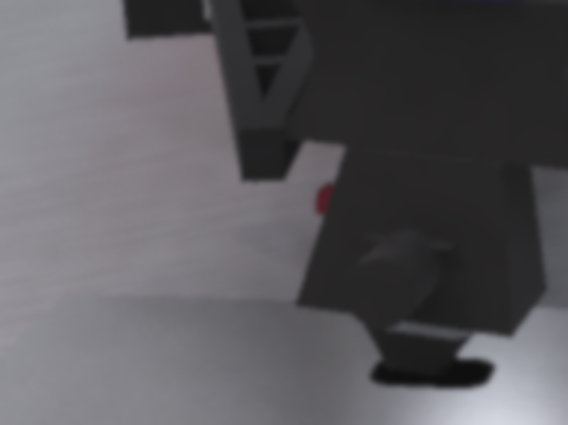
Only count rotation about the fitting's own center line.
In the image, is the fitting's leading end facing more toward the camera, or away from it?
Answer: away
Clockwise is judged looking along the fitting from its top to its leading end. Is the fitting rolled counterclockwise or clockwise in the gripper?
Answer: clockwise
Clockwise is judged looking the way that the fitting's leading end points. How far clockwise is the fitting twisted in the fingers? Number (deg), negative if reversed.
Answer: 11
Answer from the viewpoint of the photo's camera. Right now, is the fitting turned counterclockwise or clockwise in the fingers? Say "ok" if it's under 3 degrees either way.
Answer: clockwise
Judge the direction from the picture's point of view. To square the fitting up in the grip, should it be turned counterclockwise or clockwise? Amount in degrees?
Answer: counterclockwise, 11 degrees
